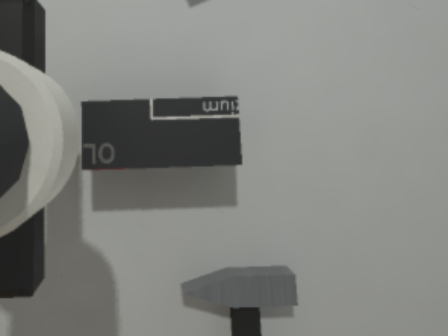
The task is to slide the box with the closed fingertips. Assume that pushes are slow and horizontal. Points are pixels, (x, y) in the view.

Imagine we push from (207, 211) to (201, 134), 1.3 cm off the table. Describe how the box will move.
It slides, and turns counterclockwise by about 30° (seen from above).
